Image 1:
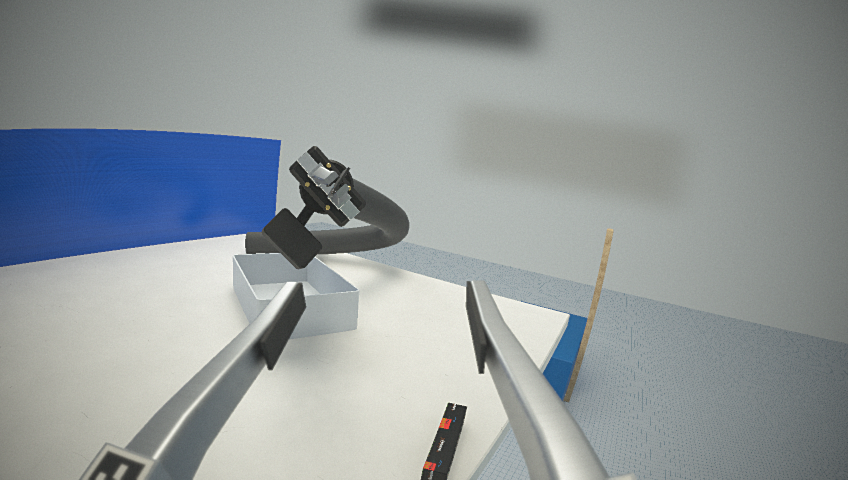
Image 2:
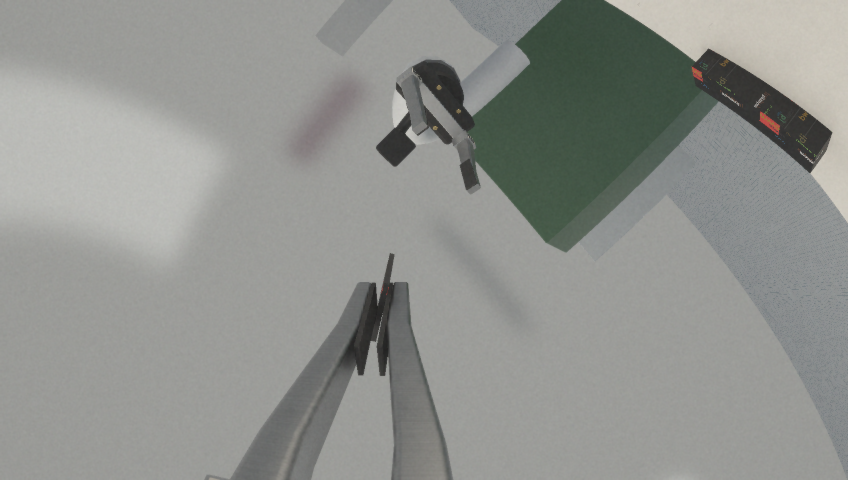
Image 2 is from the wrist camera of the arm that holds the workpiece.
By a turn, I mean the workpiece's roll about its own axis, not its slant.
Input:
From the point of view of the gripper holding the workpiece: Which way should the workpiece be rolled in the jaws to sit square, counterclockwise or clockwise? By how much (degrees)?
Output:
counterclockwise, 15°

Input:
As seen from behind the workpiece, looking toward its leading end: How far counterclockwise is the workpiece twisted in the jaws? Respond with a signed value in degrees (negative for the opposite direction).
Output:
-15

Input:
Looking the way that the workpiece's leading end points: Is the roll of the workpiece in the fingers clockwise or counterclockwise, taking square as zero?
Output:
clockwise

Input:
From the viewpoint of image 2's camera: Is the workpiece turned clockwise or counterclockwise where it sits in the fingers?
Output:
clockwise
